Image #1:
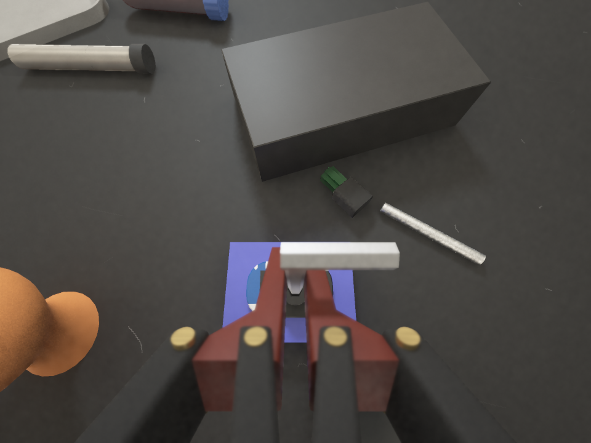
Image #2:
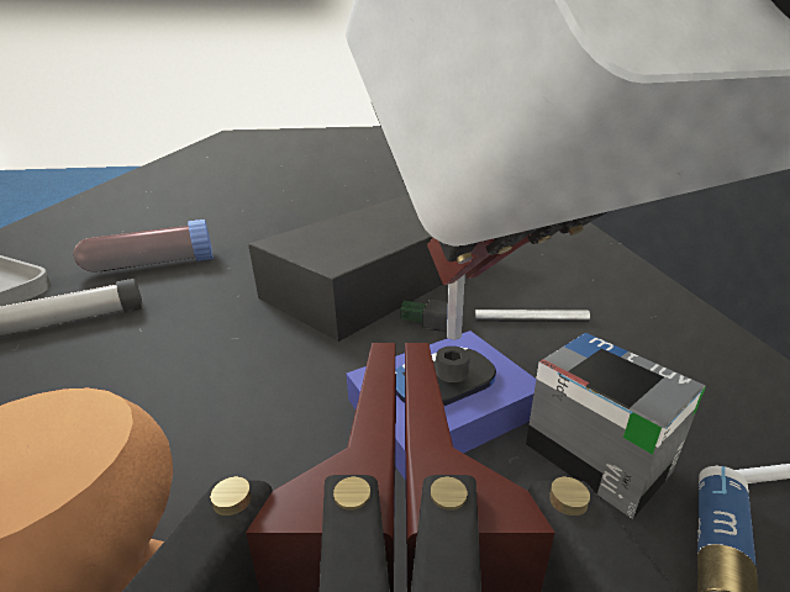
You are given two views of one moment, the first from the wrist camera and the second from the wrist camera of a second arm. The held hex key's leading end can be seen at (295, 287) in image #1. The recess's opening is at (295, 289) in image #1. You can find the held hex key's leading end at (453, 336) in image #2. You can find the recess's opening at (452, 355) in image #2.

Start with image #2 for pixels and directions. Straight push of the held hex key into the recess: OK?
Yes. It's lined up and straight, so slide it straight in.
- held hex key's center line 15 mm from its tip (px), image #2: (455, 305)
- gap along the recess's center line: 9.7 mm
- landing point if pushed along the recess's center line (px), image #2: (452, 355)
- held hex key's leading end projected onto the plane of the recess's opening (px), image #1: (295, 289)
